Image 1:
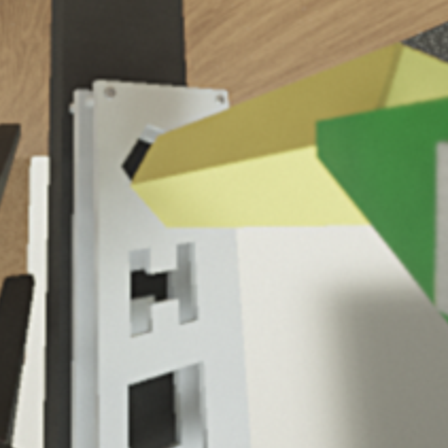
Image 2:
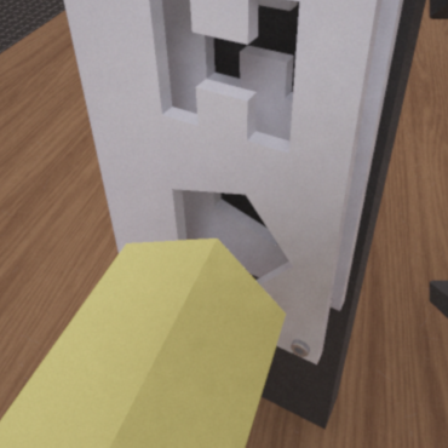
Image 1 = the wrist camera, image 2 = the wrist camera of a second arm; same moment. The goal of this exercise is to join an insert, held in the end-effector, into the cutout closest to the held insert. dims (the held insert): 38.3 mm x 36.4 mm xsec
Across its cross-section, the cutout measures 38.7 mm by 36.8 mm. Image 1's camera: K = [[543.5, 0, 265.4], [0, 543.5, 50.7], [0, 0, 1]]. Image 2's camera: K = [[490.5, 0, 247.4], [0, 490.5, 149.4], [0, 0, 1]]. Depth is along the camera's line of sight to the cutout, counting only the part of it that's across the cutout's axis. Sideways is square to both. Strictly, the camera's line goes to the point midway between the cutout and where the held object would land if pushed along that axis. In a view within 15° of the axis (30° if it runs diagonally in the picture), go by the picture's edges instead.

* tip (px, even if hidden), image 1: [174, 179]
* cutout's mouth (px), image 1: [160, 165]
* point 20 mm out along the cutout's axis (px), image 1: [184, 160]
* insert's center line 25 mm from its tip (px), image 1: [199, 174]
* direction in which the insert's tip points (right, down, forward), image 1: [-0.53, 0.27, 0.81]
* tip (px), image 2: [201, 289]
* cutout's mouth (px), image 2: [225, 240]
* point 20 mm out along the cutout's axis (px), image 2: [185, 292]
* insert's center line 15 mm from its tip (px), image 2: [173, 346]
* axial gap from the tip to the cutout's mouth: 22 mm
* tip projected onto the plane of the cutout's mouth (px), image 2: [247, 227]
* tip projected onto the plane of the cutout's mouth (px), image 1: [148, 183]
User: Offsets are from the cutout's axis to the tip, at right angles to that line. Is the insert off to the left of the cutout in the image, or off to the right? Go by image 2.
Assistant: It's off to the right.
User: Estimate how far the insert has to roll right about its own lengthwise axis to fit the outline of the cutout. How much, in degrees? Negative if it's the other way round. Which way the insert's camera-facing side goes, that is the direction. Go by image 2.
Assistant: +4
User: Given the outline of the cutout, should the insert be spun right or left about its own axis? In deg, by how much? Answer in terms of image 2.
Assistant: 4 degrees right
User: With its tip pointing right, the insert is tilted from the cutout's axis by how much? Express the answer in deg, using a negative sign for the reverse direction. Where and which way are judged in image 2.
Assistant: -8
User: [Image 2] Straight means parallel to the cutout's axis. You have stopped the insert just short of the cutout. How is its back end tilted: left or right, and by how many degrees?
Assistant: Right, 8°
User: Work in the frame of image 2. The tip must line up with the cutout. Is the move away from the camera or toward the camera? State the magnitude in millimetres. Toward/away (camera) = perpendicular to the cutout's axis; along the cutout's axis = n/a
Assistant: 10 mm away
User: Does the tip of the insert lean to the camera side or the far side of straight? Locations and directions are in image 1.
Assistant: It leans to the far side, by 9°.
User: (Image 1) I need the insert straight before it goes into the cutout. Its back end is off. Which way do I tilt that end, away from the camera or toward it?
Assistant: Away from the camera.
